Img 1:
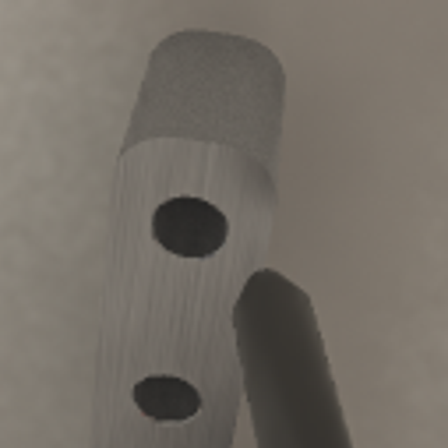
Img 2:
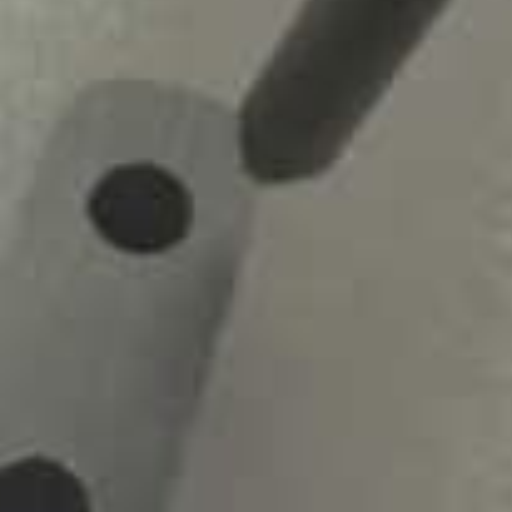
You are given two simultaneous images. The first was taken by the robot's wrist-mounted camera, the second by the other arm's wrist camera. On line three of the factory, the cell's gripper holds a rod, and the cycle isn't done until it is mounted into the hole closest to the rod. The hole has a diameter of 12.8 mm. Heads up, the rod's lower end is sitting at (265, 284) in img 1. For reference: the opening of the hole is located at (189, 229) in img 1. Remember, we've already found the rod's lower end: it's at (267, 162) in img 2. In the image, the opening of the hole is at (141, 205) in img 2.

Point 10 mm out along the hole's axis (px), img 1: (182, 265)
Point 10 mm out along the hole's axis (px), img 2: (148, 163)
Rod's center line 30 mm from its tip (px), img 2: (359, 25)
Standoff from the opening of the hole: 14.2 mm
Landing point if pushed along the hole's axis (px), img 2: (251, 222)
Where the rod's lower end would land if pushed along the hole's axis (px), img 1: (269, 232)
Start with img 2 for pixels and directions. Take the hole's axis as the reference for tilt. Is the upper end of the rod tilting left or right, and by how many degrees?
Right, 11 degrees
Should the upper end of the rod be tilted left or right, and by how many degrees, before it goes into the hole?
Left, 11 degrees
